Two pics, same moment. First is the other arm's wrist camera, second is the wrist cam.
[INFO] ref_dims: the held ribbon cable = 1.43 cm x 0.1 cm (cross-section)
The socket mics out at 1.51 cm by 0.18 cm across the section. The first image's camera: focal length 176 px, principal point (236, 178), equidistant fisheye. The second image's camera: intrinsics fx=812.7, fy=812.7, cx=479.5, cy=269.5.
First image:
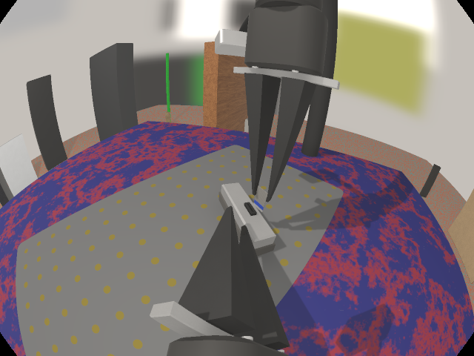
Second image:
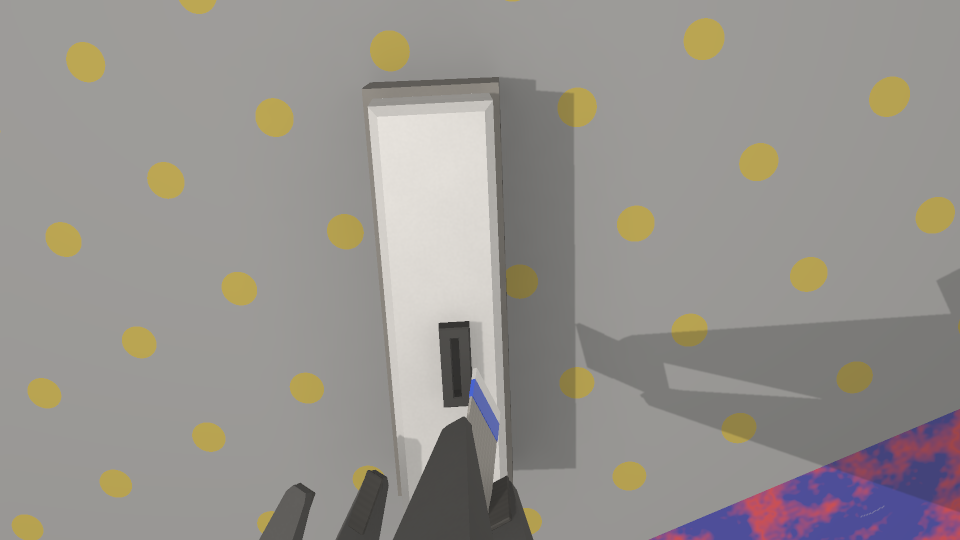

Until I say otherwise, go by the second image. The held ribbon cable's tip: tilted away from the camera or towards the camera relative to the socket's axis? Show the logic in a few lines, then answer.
Tip at (486, 390)
20 mm back along its center line: (479, 451)
If it were straight, that would be at (492, 434)
The difference has a component of 17.0 px away from the camera
At about 4.11 px/mm, that's 17.0 / 4.11 = 4.1 mm
Its back end leans asin(4.1 / 20) = 12° that way, so its tip points towards the camera
Answer: Towards

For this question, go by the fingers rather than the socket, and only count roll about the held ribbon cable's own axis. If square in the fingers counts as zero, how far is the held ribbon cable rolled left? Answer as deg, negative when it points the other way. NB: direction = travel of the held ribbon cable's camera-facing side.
-10

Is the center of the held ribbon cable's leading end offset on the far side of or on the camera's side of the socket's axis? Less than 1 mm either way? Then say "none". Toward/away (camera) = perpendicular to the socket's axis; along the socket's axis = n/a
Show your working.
The second image: tip at (486, 390), socket at (456, 368)
The first image: tip at (257, 208), socket at (250, 207)
Let g be the gap along the axis, d the offset away from the second image's camera, and s the offset to the right in the second image
s ≈ 6.6 mm
In the second image it looks 5.6 mm out along the axis: 0.44 g + 0.9 d - 0.04 s = 5.6
In the first image it looks 1.1 mm out along the axis: 0.78 g - 0.51 d + 0.37 s = 1.1
Solving: g = 1.9 mm, d = 5.6 mm
Answer: Far side

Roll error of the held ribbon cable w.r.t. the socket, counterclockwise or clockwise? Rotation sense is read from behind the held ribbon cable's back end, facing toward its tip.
Counterclockwise

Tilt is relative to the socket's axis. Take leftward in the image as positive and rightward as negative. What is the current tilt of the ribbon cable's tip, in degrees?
-9°

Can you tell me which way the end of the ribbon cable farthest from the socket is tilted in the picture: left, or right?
Left
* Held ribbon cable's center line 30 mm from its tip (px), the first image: (262, 191)
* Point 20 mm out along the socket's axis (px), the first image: (253, 193)
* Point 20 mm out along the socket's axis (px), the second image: (458, 410)
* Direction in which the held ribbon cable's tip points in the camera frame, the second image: [0.09, -0.52, 0.85]
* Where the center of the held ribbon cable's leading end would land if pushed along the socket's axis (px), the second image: (486, 387)
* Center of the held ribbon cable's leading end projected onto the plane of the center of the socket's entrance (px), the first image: (257, 209)
